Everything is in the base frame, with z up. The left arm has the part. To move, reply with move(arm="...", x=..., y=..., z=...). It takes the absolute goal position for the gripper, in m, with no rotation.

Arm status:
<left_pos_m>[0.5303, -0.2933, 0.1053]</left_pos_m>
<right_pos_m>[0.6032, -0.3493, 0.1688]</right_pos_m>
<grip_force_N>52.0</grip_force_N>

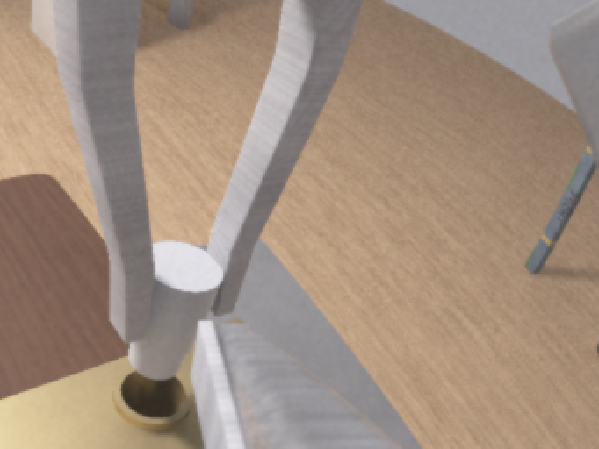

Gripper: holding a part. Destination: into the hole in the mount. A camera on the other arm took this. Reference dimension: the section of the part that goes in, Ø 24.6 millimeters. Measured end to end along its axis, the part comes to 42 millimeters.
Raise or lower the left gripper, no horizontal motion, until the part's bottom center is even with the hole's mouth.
move(arm="left", x=0.5303, y=-0.2933, z=0.0873)
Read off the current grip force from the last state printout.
52.0 N
